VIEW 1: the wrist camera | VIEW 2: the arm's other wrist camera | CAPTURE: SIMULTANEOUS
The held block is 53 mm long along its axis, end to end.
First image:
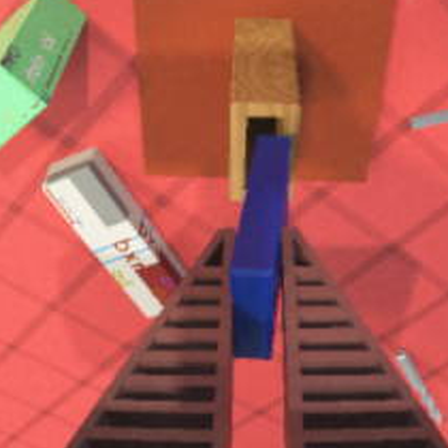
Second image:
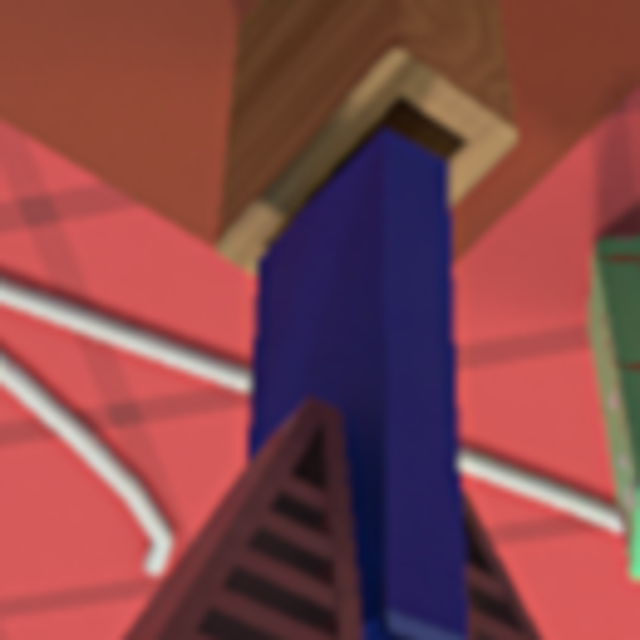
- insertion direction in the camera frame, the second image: [0.02, -0.69, 0.73]
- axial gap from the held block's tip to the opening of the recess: 6 mm

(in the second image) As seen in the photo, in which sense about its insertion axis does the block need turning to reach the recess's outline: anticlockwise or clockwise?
clockwise
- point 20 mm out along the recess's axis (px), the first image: [263, 209]
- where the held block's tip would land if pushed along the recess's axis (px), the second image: [349, 172]

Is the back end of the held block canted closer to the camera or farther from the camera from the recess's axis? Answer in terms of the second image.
farther
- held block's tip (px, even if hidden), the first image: [274, 174]
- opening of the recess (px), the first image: [263, 155]
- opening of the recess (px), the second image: [362, 194]
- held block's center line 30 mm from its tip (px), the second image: [346, 455]
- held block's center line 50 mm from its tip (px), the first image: [252, 310]

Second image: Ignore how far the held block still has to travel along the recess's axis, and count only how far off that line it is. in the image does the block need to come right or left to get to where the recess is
right

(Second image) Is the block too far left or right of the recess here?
left

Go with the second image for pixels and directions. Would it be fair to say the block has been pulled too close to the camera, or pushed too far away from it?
pulled
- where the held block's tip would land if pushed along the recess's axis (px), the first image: [273, 159]
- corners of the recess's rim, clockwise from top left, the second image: [399, 93], [470, 141], [328, 286], [260, 245]
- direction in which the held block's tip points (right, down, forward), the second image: [0.03, -0.81, 0.59]
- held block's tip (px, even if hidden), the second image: [349, 205]
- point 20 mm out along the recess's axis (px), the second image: [363, 320]

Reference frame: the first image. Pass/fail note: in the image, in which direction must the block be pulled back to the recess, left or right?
Left

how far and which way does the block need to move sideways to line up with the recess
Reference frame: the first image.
3 mm left
